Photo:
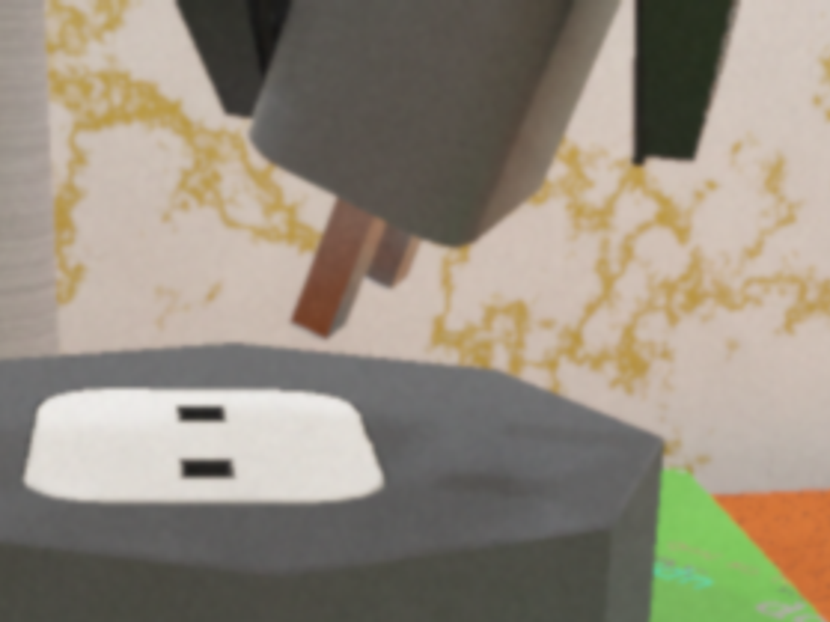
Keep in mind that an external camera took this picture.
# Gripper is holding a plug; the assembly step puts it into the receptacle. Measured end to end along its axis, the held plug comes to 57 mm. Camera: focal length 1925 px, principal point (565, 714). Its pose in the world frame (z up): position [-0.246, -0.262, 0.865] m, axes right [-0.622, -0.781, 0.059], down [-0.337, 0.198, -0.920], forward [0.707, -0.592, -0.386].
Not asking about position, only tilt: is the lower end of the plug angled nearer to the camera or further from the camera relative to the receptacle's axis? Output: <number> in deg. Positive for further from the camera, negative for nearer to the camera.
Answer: 10

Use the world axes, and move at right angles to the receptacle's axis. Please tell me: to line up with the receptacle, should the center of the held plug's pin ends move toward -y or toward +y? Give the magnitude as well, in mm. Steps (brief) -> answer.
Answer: Move to the right ≈ -15.1 mm, along [-0.51, -0.86, 0.00]
Move further from the camera ≈ -0.7 mm, along [0.86, -0.51, 0.00]
y: -15.1 × -0.86 + -0.7 × -0.51 = 13.3 mm
Answer: +y, 13.3 mm

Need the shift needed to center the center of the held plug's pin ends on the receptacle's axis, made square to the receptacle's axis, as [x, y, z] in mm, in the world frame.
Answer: [7.1, 13.3, 0.0]

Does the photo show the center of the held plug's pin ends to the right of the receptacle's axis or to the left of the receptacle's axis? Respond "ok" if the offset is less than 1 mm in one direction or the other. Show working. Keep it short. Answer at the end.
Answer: Lower end at (350, 302), receptacle at (204, 439)
Gap along the axis ≈ 14.8 mm
Pushed straight in, it lands at (348, 441)
Its miss has a component of 144.1 px to the right
Scale that way ≈ 9.56 px/mm
Offset = 144.1 / 9.56 = 15.1 mm
Answer: Right

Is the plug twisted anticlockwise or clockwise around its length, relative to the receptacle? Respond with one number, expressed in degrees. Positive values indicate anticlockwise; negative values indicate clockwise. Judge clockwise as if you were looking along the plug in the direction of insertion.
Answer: -23

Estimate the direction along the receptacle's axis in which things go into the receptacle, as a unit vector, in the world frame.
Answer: [0.00, 0.00, -1.00]

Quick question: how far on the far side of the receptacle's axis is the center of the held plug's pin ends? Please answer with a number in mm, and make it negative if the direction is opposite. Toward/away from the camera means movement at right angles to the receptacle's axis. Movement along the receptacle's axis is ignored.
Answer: 0.7

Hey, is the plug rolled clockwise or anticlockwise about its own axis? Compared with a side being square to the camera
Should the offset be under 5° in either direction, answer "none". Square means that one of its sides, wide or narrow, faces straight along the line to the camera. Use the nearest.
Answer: Clockwise

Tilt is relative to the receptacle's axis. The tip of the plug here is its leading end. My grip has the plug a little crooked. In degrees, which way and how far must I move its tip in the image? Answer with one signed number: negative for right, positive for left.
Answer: -19°

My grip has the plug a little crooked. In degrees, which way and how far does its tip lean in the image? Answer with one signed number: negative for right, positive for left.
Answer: 19°
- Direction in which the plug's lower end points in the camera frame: [-0.40, 0.79, 0.46]
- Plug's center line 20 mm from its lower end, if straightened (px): (353, 100)
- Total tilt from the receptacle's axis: 22°
